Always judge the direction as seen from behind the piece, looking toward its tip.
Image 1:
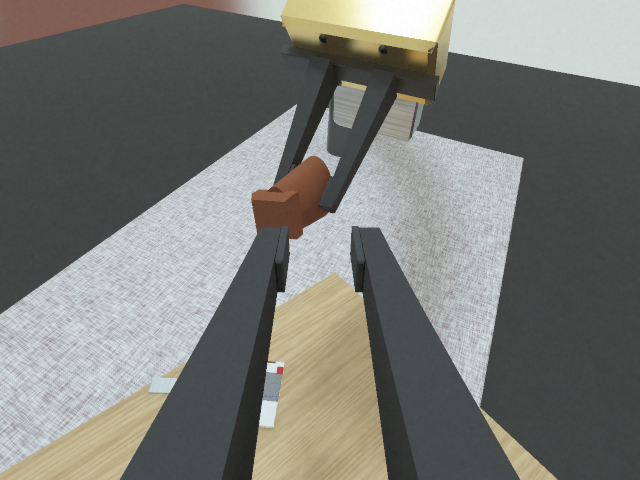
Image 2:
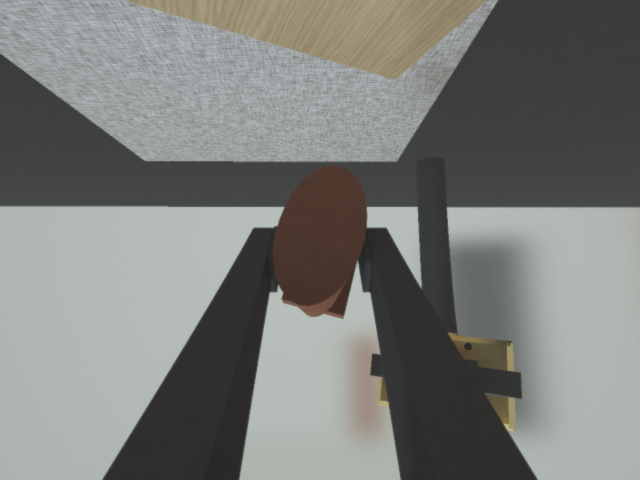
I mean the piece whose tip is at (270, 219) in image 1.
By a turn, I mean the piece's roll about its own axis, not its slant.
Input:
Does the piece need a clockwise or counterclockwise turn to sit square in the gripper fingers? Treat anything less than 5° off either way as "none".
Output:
counterclockwise
